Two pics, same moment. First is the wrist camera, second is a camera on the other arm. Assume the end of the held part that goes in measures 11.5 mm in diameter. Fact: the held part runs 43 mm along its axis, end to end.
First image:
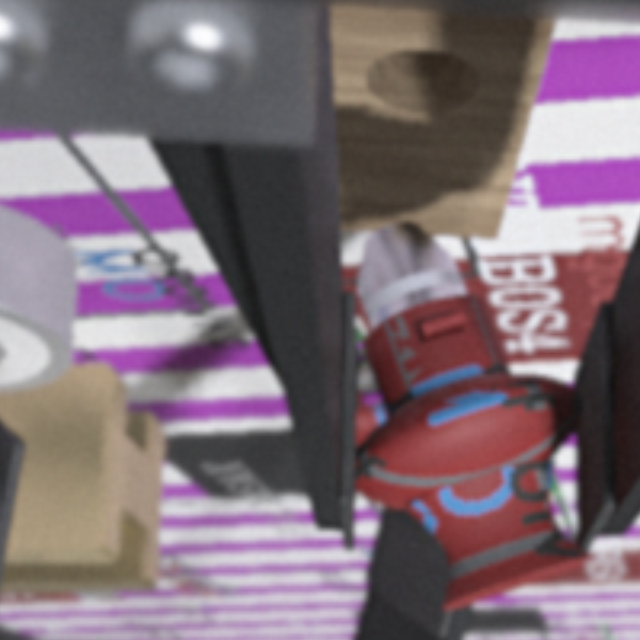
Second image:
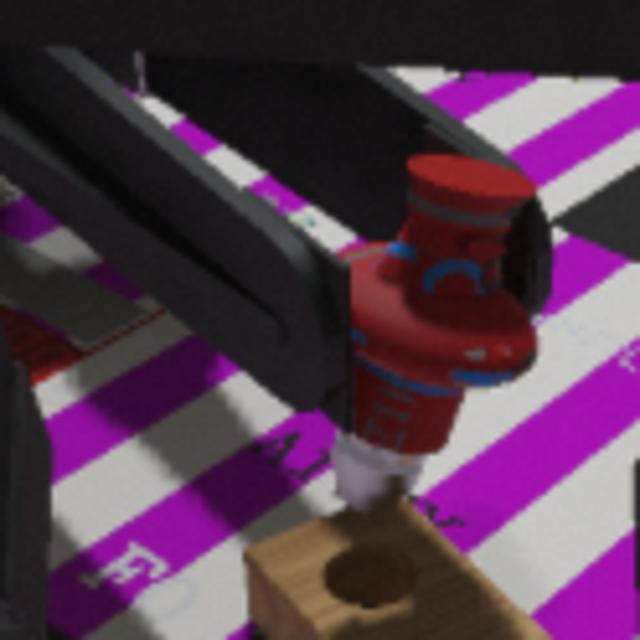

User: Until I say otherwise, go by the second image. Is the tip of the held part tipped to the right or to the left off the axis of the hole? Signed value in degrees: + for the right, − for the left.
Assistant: -18
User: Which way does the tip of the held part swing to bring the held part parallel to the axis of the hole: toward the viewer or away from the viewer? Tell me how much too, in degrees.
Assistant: 9 deg away
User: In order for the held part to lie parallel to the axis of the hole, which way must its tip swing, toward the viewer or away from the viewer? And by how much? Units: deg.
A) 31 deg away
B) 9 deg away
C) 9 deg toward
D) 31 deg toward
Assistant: B
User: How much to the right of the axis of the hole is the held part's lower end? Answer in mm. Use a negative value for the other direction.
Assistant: -1
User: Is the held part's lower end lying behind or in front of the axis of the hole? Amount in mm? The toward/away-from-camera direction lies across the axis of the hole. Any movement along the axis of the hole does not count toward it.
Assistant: 5 mm in front
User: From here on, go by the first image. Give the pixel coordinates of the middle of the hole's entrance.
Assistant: x=422, y=82
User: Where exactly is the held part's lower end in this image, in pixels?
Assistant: x=392, y=236
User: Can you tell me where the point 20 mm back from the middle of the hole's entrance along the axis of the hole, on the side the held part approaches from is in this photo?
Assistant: x=421, y=243
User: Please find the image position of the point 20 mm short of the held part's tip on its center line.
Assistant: x=450, y=396
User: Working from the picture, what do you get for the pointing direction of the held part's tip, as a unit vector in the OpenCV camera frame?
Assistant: [-0.34, -0.93, 0.11]
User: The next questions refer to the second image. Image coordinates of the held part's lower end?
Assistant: x=363, y=499
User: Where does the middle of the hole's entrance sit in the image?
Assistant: x=370, y=575
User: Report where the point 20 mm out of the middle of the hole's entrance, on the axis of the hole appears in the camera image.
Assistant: x=367, y=458
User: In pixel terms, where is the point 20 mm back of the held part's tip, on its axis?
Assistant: x=411, y=358
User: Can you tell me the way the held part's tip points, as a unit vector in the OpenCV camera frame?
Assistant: [-0.31, 0.76, 0.57]
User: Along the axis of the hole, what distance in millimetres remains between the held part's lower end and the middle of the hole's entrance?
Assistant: 17 mm
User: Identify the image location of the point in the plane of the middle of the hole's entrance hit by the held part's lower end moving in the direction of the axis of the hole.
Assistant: x=366, y=600
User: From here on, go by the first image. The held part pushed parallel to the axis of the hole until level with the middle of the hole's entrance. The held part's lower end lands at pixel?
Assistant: x=393, y=98
